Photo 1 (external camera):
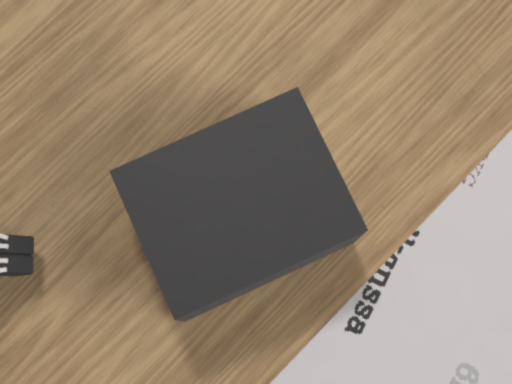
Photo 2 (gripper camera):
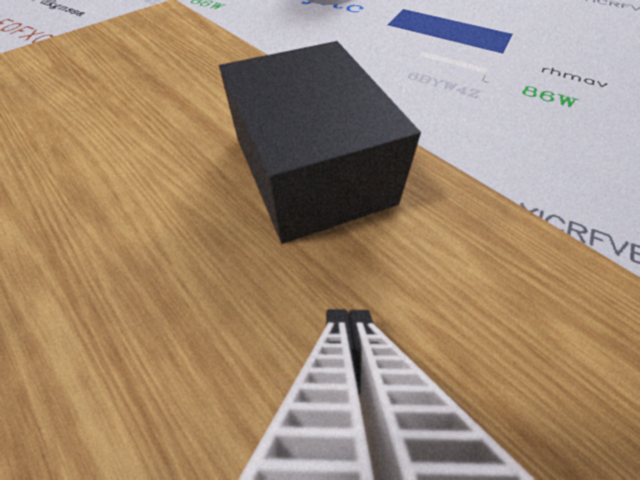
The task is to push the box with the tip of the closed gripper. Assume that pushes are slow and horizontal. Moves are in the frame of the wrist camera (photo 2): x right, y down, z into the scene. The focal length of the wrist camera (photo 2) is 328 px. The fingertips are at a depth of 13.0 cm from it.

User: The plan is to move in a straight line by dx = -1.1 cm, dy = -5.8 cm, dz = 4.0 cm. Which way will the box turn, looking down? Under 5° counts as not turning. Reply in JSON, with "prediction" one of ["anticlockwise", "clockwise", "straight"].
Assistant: {"prediction": "straight"}
